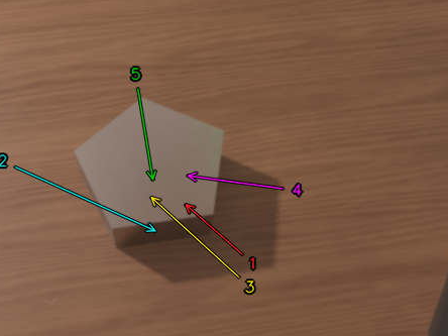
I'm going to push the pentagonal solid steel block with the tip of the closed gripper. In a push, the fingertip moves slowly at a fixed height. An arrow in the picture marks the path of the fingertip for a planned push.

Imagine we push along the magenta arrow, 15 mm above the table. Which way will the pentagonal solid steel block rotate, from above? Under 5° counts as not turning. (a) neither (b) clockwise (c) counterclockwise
a
